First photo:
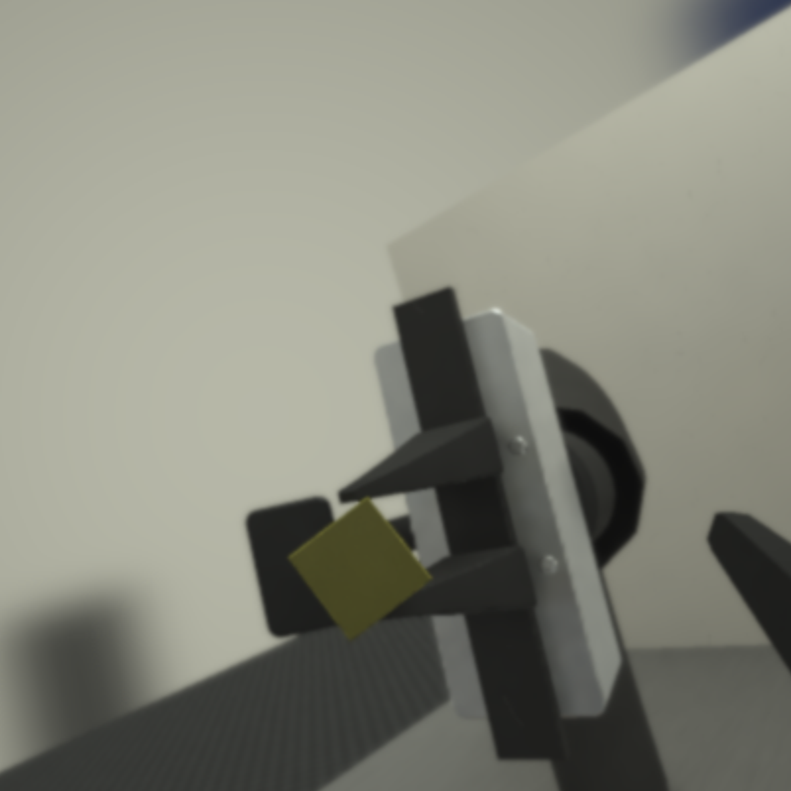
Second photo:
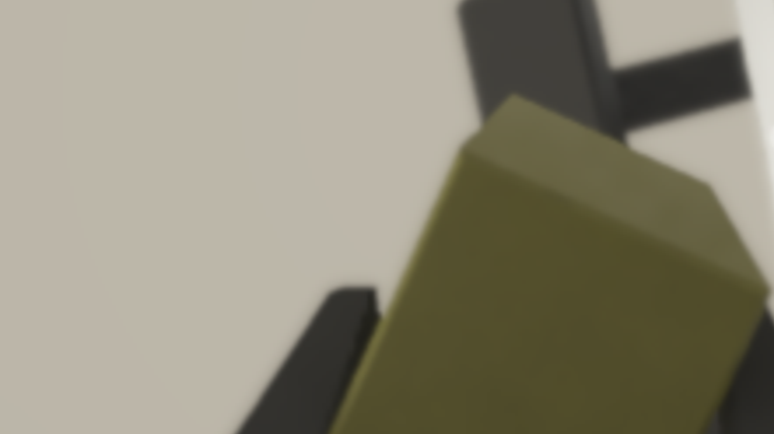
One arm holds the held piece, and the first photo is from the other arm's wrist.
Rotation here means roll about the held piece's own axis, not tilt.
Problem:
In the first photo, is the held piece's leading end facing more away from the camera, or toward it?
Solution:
toward
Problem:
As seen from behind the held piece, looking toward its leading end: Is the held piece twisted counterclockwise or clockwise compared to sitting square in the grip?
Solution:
clockwise
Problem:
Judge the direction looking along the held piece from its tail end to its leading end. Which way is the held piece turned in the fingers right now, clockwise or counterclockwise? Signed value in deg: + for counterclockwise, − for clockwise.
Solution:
-26
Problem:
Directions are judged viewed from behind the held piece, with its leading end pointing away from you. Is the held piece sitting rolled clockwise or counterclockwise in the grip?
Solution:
clockwise
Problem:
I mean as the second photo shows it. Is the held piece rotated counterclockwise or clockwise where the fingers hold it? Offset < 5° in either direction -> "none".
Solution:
clockwise
